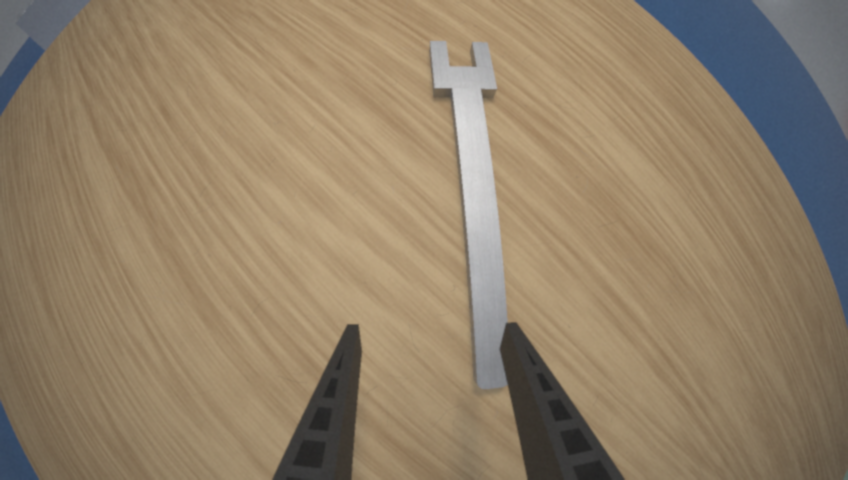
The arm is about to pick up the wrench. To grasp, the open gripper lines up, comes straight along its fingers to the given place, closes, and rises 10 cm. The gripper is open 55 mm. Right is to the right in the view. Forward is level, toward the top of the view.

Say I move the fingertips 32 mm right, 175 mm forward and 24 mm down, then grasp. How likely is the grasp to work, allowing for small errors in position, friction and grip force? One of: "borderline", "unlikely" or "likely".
unlikely
